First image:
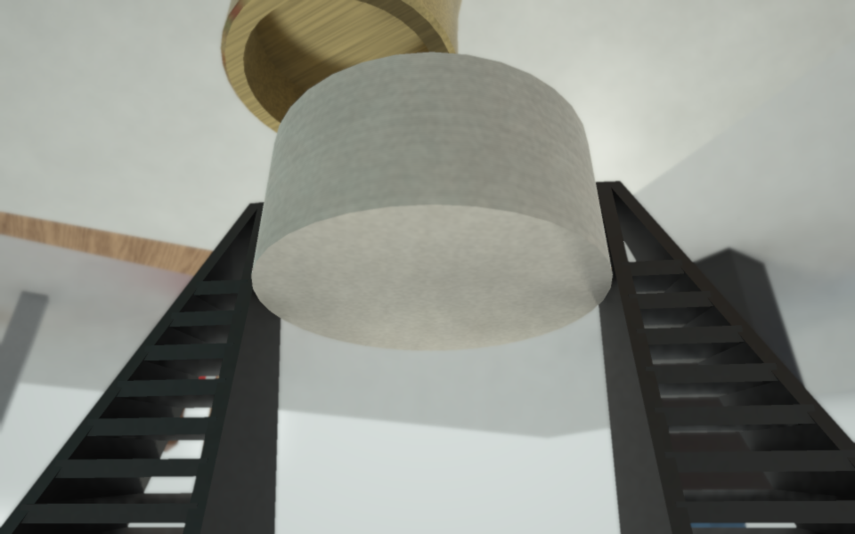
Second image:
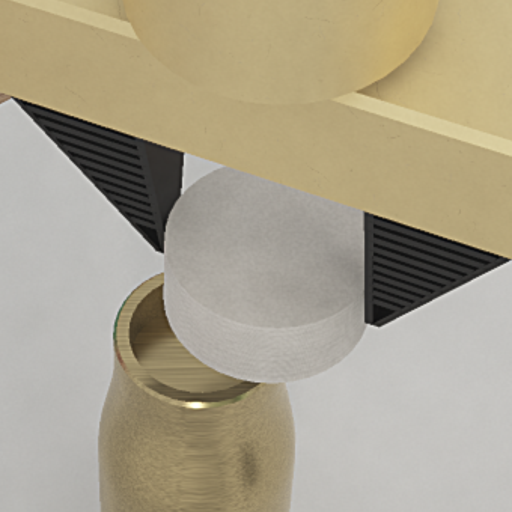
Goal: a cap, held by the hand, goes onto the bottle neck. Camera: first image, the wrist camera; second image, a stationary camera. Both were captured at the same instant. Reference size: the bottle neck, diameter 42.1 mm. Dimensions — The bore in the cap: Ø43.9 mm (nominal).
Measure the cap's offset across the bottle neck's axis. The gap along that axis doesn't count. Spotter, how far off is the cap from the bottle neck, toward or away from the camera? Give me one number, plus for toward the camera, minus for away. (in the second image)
+4.8 mm

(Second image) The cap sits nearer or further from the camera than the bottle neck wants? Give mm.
Nearer, 4.8 mm.

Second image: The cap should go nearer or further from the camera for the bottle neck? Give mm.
Further, 4.8 mm.

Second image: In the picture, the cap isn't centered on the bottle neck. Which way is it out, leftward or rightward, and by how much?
Rightward, 15.3 mm

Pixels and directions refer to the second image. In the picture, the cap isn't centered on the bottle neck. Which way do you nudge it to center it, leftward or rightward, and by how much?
Leftward, 15.3 mm

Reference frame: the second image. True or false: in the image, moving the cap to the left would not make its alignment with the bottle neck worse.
True
